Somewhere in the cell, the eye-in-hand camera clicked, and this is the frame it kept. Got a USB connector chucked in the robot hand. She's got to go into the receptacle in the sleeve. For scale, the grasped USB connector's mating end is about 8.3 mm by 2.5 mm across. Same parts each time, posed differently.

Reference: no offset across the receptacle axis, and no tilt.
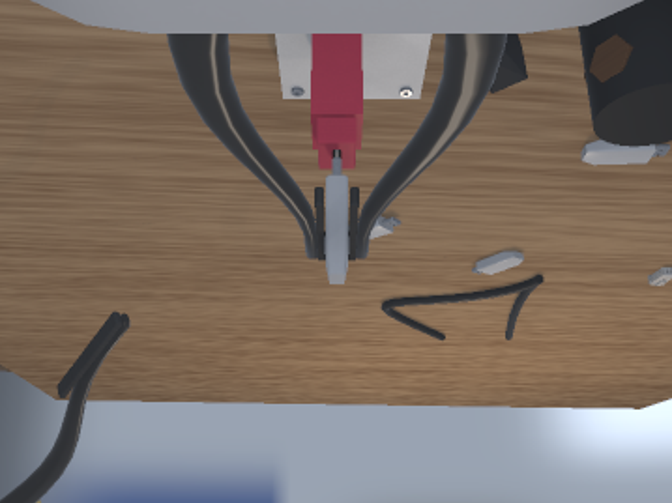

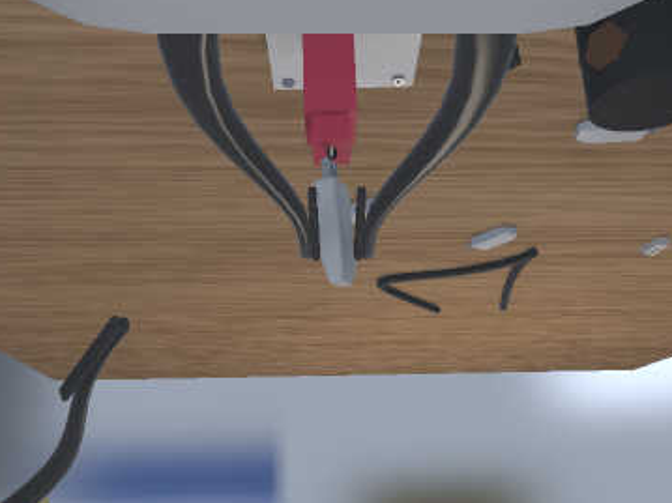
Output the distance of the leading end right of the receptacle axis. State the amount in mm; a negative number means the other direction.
-1

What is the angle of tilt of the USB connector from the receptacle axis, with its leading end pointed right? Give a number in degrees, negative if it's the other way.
-3.8
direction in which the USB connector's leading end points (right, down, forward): [-0.10, -0.97, 0.23]
